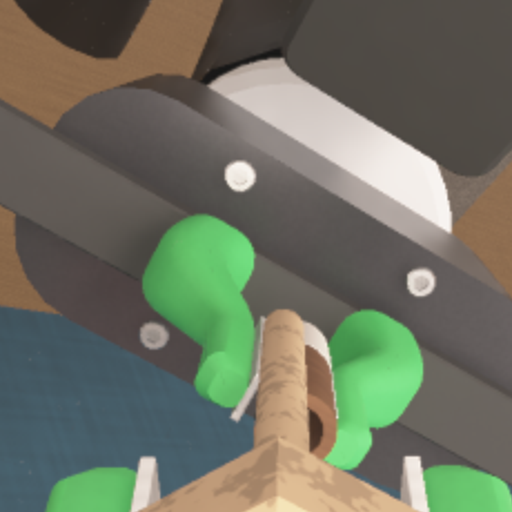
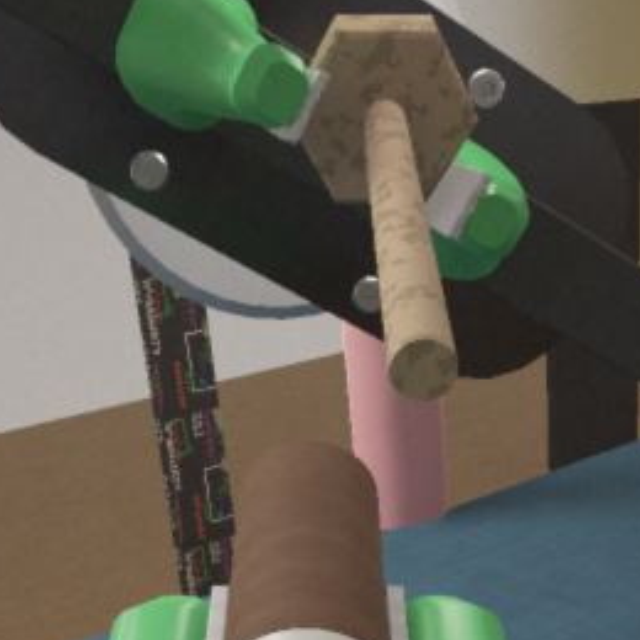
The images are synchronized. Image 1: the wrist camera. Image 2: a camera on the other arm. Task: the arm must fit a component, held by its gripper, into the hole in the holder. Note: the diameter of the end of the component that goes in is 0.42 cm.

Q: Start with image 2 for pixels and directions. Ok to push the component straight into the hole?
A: No. Move the component 7.7 mm left and 8.9 mm away from the camera. Then push it straight in.
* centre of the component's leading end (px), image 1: (283, 328)
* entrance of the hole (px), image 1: (295, 431)
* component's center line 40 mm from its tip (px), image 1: (280, 501)
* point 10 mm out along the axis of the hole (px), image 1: (296, 469)
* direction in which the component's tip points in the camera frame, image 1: [0.00, -0.40, 0.92]
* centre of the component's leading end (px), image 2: (423, 370)
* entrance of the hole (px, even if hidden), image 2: (309, 499)
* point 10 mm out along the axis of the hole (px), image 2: (310, 421)
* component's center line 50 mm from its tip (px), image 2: (384, 124)
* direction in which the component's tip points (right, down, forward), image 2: [0.00, 0.63, -0.78]
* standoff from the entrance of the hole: 0.1 mm
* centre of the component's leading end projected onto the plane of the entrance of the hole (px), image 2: (423, 371)
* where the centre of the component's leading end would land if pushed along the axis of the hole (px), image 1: (283, 328)
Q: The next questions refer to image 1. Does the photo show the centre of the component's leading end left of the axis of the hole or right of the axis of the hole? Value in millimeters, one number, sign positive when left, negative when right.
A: 1.3
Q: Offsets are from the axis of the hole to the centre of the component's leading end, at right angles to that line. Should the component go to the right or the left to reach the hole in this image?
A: The right
